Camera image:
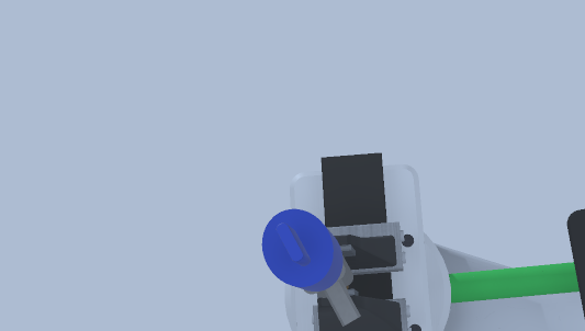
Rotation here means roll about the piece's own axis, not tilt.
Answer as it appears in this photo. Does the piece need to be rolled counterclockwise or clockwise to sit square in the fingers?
Clockwise

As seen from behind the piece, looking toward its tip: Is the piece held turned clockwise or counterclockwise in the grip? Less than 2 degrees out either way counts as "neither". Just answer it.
Clockwise
